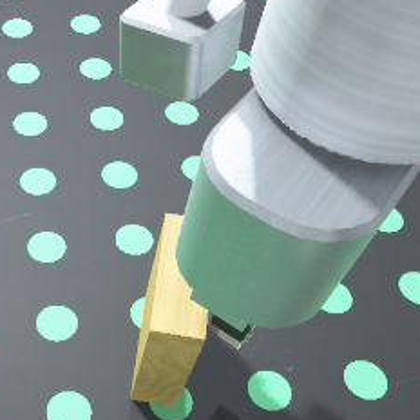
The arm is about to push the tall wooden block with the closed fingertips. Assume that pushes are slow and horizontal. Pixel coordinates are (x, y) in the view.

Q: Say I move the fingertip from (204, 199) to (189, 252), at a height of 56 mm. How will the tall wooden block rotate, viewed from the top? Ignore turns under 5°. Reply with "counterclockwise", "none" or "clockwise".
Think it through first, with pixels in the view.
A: In the view, it goes mostly down.
The center of mass is at (170, 314). Projected to the push's height, it's at (177, 293).
The push's line passes through the center of mass.
Pushing down, through the center of mass, slides it with almost no turn.
Answer: none
